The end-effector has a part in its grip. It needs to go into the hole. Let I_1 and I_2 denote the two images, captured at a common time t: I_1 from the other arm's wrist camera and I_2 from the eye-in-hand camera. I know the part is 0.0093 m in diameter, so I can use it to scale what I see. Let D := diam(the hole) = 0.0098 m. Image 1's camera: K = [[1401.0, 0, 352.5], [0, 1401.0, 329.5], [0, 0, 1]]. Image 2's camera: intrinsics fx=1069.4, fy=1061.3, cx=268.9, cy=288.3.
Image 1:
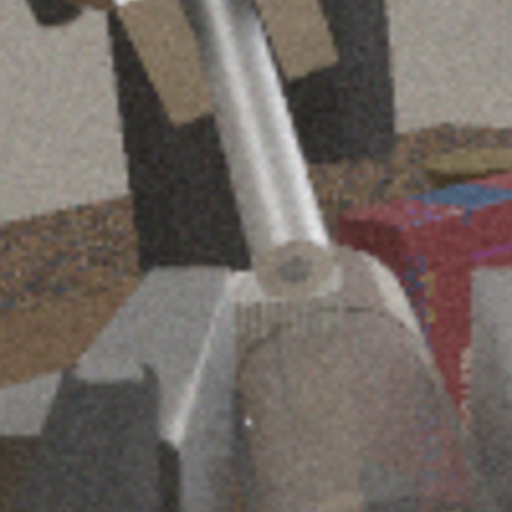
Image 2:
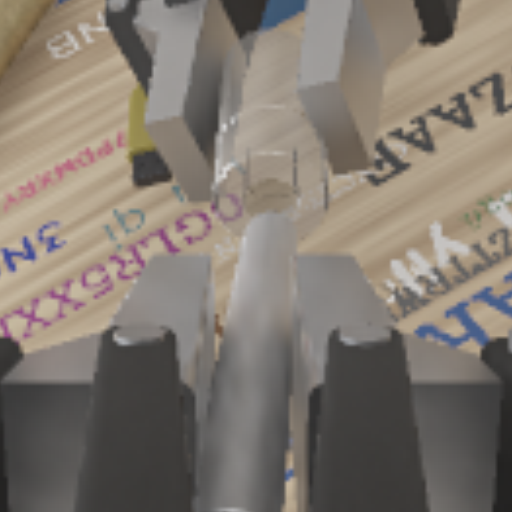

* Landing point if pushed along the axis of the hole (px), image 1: (310, 319)
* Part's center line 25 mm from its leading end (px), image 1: (258, 138)
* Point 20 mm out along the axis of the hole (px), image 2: (271, 269)
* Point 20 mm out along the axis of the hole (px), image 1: (292, 258)
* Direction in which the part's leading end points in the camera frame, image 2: [0.04, -0.34, 0.94]
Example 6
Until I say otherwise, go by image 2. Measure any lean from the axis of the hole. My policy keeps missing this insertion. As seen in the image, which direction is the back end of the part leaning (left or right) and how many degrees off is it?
Left, 2.3 degrees
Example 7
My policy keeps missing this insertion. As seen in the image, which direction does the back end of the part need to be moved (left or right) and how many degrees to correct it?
Right, 2.3 degrees
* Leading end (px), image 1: (295, 269)
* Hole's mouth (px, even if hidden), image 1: (314, 331)
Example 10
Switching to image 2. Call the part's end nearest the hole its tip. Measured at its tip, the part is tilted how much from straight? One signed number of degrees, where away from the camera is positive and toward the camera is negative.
+19.3°
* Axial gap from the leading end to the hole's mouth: 13.3 mm
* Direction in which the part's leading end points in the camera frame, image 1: [0.22, 0.70, -0.68]
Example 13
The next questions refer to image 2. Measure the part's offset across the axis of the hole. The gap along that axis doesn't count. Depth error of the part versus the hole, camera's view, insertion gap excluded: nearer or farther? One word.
nearer
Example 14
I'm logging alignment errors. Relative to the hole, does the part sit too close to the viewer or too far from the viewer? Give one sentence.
It sits too close to the viewer.
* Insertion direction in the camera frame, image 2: [0.00, -0.63, 0.78]
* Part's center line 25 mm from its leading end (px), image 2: (264, 287)
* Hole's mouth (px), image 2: (271, 201)
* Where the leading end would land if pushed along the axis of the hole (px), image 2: (271, 194)
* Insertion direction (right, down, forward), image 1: [0.16, 0.44, -0.88]
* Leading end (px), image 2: (271, 238)
